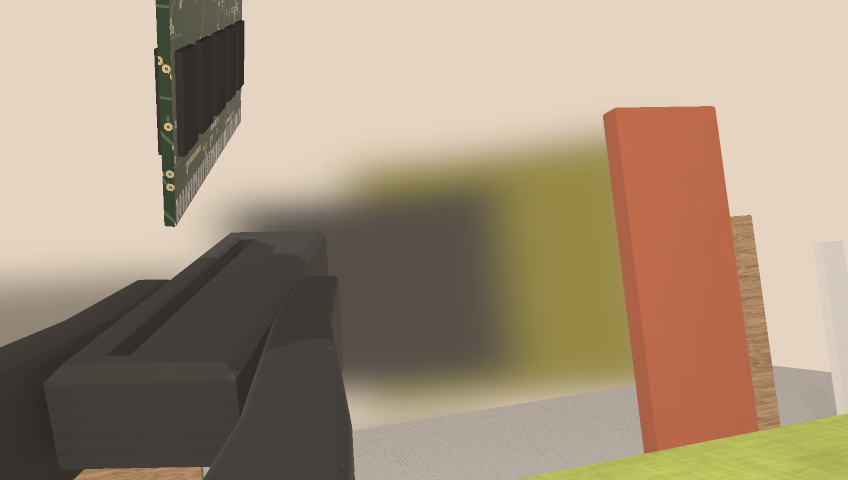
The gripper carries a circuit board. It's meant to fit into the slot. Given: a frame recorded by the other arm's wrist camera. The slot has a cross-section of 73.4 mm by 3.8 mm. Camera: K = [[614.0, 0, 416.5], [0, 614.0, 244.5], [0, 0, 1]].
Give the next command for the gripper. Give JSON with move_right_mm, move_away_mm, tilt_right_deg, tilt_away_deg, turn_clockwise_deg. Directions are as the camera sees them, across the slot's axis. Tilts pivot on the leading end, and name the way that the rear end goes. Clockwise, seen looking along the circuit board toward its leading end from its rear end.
{"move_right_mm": -5.1, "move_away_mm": 2.0, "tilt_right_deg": -5, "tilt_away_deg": 10, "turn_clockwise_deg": 8}
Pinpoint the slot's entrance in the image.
(199, 279)
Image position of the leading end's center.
(212, 160)
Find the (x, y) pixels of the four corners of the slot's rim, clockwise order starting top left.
(101, 354), (240, 236), (254, 236), (127, 353)
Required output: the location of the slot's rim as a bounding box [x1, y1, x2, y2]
[101, 236, 254, 354]
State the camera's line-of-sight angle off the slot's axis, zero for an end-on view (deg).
74 deg
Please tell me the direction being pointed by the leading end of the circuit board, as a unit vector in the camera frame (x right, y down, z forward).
[-0.12, 0.92, 0.38]
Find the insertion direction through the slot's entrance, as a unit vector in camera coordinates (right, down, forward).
[0.02, 0.97, 0.25]
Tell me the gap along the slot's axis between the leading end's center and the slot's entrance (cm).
2.45 cm
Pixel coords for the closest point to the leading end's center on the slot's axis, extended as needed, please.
(185, 161)
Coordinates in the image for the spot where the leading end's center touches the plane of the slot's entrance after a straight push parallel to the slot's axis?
(225, 278)
